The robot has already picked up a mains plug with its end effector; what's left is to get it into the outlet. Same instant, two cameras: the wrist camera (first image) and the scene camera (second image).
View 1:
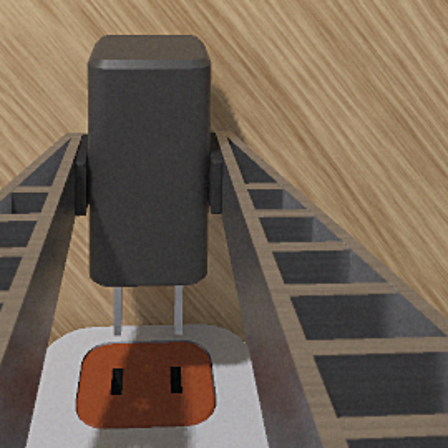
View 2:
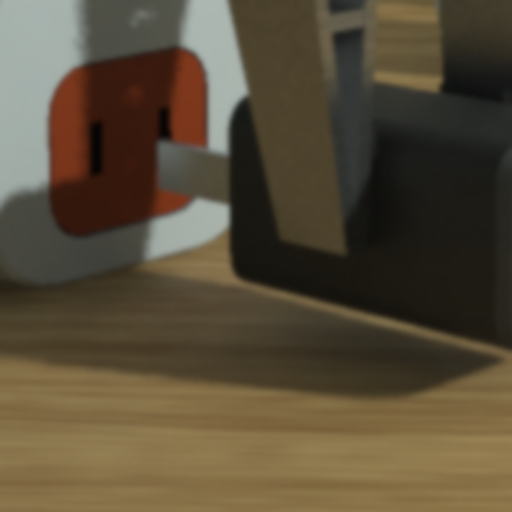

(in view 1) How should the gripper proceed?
It's lined up and straight, so push it straight in.
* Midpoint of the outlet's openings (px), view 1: x=146, y=380
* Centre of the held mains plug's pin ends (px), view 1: x=148, y=326
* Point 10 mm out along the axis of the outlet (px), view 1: x=146, y=337
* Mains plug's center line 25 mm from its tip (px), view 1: x=148, y=215
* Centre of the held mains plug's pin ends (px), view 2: x=195, y=155
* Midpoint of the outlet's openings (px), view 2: x=131, y=140
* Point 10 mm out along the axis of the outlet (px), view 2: x=182, y=151
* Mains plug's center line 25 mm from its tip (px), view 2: x=335, y=186
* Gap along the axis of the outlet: 0.013 m
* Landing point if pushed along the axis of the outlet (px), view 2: x=129, y=141
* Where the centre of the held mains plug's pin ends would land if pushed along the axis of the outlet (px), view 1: x=148, y=380
